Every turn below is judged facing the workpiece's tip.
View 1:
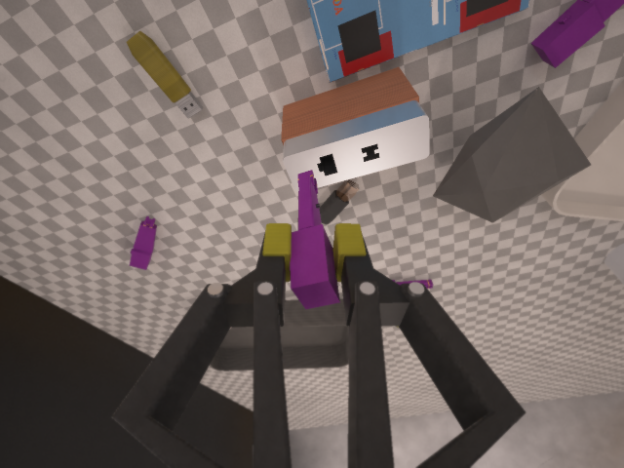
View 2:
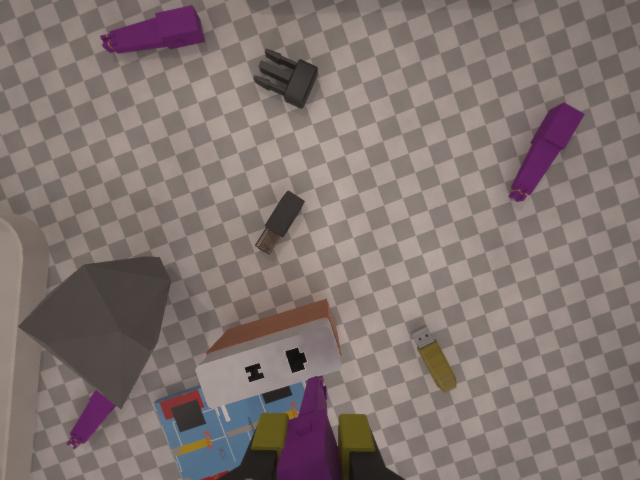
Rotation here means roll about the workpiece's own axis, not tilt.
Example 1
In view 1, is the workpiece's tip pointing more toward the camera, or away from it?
Away
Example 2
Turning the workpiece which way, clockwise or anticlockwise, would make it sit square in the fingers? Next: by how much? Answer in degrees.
Anticlockwise, 19 degrees
